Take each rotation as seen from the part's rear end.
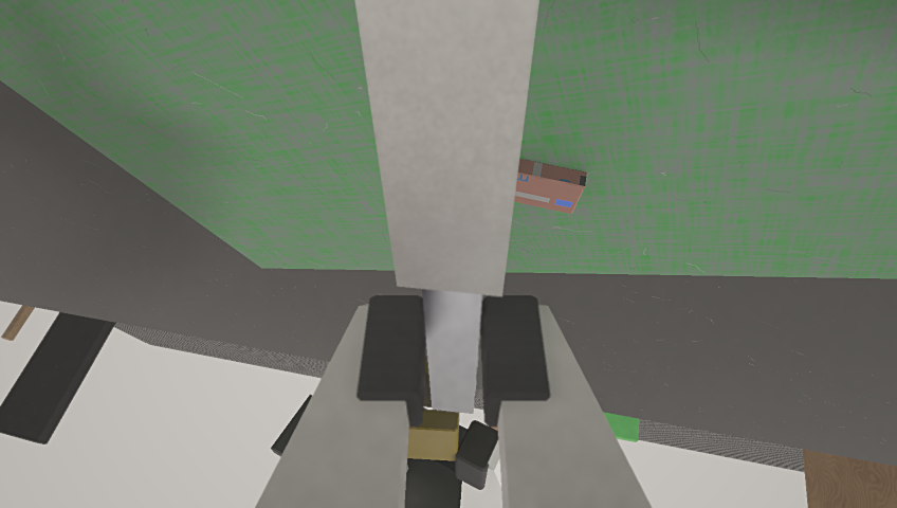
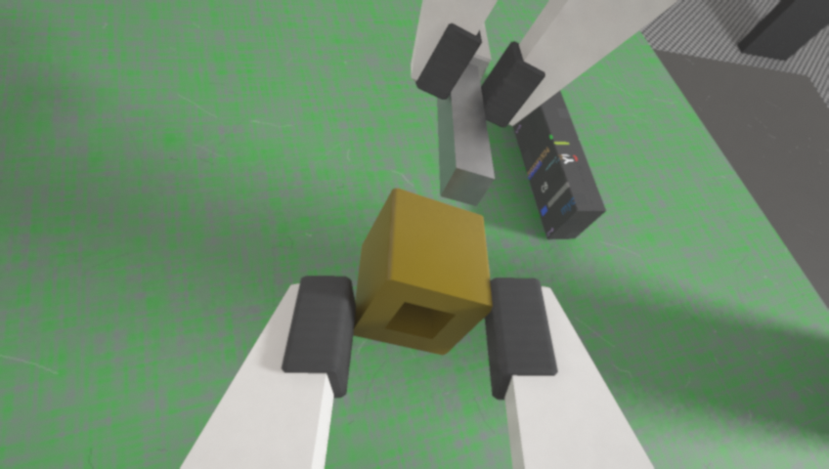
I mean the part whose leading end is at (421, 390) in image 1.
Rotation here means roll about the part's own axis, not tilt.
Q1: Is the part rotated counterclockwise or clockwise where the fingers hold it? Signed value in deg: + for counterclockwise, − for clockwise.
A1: -24
